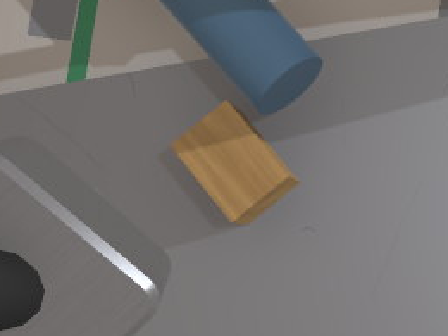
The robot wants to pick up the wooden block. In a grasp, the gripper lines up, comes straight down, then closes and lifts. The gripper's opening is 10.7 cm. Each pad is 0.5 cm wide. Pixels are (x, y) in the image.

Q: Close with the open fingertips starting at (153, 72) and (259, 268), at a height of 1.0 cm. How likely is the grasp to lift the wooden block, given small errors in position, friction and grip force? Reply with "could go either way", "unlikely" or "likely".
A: could go either way
